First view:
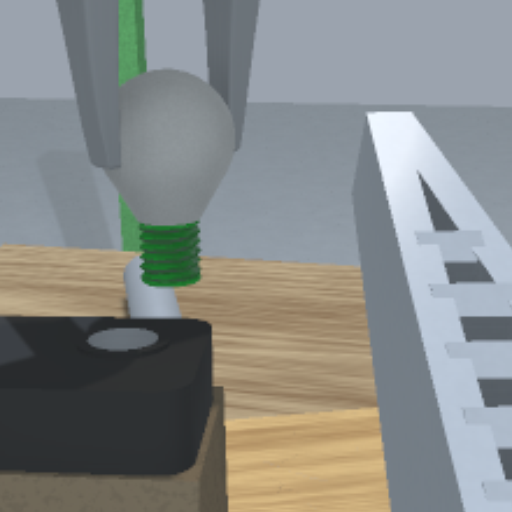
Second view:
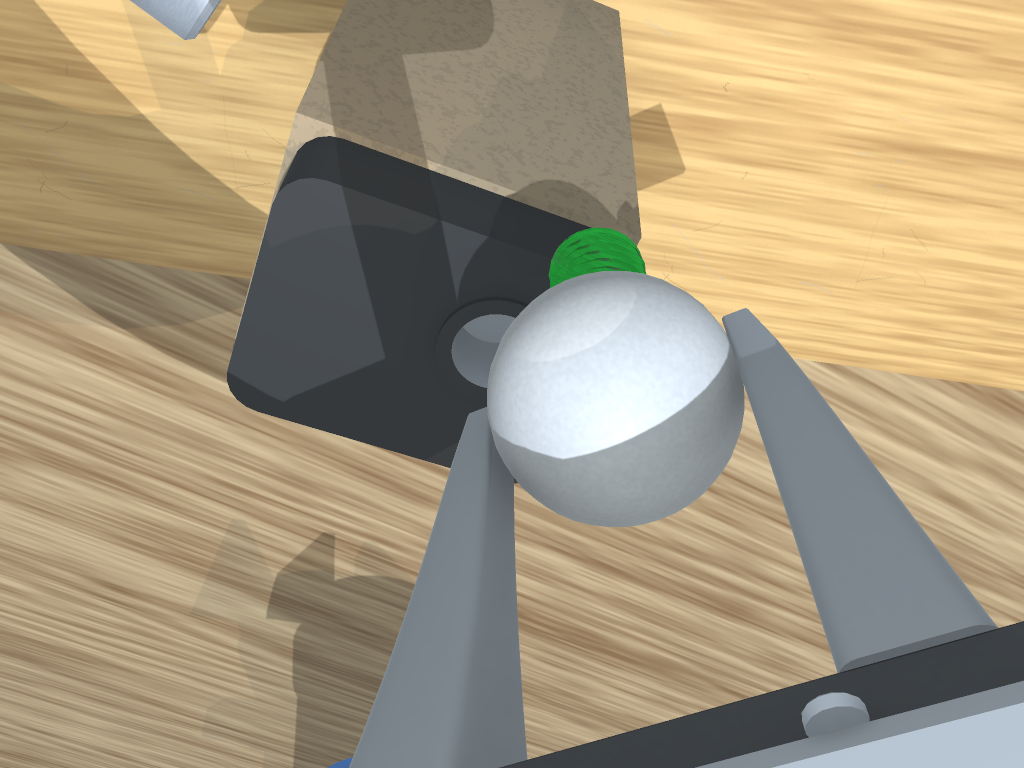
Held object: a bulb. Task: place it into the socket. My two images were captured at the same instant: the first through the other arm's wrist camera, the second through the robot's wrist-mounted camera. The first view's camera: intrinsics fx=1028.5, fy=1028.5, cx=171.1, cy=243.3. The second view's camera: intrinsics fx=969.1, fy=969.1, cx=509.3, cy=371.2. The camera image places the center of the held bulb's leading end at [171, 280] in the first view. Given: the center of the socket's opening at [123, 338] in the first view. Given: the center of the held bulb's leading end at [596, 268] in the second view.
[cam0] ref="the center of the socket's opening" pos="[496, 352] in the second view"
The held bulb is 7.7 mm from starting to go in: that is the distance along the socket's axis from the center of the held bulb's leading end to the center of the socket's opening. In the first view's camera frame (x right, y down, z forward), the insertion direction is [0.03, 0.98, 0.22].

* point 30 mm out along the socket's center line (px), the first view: [118, 220]
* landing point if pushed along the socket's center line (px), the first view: [172, 307]
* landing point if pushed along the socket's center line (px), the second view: [593, 247]

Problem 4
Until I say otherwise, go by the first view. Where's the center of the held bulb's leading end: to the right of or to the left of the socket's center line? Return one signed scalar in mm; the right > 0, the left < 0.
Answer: 13

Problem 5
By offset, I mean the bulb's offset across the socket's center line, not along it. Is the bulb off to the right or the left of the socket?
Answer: It's off to the right.
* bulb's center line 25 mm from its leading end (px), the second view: [606, 346]
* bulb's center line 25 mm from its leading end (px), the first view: [167, 189]
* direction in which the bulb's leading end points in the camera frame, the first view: [0.04, 0.97, 0.22]

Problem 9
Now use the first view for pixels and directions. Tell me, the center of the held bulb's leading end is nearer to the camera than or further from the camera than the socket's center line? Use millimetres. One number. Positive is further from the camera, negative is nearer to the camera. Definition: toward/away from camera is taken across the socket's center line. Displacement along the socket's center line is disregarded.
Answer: 26
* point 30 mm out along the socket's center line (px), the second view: [494, 450]

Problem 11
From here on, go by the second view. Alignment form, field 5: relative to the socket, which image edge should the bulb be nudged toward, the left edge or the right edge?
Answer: Left edge

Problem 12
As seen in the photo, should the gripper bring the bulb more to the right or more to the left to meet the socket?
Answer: It should bring it more to the left.
